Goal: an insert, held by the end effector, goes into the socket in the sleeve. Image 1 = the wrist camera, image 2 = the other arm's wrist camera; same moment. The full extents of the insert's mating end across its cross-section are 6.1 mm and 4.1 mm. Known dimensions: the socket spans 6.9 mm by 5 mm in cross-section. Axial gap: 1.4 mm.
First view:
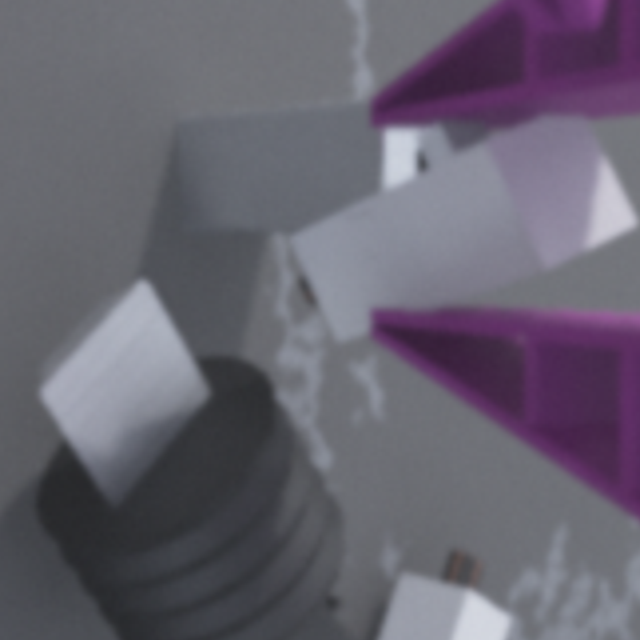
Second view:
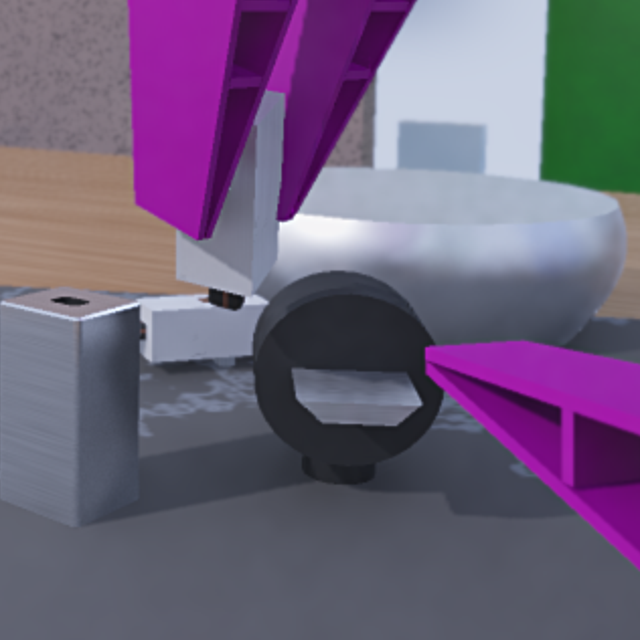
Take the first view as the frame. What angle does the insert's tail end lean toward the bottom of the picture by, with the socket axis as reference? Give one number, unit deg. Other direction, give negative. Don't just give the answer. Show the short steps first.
Tip at (320, 285)
30 mm back along its center line: (501, 209)
If it were straight, that would be at (558, 296)
The difference has a component of 87.8 px toward the top of the picture
At about 10.19 px/mm, that's 87.8 / 10.19 = 8.6 mm
Its tail end leans asin(8.6 / 30) = 17° that way, so its tip points toward the bottom of the picture
Answer: -17

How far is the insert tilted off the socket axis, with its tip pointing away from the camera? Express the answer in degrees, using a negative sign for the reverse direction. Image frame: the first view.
+14

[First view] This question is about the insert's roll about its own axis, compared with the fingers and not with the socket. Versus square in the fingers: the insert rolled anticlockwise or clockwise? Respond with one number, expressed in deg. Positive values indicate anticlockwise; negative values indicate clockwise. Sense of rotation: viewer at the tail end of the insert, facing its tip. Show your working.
Across its tip, its midline runs from (313, 269) to (328, 301)
Square in the fingers, that would run from (317, 268) to (323, 302)
So it's rolled about 19° anticlockwise
Answer: +19

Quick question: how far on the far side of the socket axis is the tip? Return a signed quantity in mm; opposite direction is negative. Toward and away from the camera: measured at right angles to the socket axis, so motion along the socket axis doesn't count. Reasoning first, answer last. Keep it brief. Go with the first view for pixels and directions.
The first view: tip at (320, 285), socket at (431, 164)
The second view: tip at (226, 302), socket at (70, 301)
Let g be the gap along the axis, d the offset away from the first view's camera, and s the offset downward in the first view
s ≈ 14.7 mm
In the first view it looks -12.7 mm out along the axis: 0.82 g + 0.58 d - 0.03 s = -12.7
In the second view it looks 26.8 mm across the axis (right is positive): -0.7 d + 0.71 s = 26.8
Solving: g = 1.6 mm, d = -23.4 mm
Answer: -23.4

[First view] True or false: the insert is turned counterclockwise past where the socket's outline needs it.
True

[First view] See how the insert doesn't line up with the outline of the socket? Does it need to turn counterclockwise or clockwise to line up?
clockwise

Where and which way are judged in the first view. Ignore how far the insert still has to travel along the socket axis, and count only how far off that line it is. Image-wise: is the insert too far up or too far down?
Too far down

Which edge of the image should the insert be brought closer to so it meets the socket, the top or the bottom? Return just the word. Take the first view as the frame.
top
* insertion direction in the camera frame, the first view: [-0.60, -0.02, 0.80]
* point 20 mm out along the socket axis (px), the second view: (71, 189)
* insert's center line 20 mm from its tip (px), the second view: (228, 201)
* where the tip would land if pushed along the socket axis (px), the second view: (226, 309)
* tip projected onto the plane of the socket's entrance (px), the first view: (311, 284)

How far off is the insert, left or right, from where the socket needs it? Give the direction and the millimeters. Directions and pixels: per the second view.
27.2 mm right

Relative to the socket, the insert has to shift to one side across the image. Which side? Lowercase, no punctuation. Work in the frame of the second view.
left

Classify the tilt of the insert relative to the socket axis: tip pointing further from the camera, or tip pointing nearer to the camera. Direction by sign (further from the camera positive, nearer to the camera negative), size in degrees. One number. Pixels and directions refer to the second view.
+21

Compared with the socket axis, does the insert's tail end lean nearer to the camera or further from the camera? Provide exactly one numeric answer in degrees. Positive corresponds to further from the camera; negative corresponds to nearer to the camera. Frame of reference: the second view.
-21
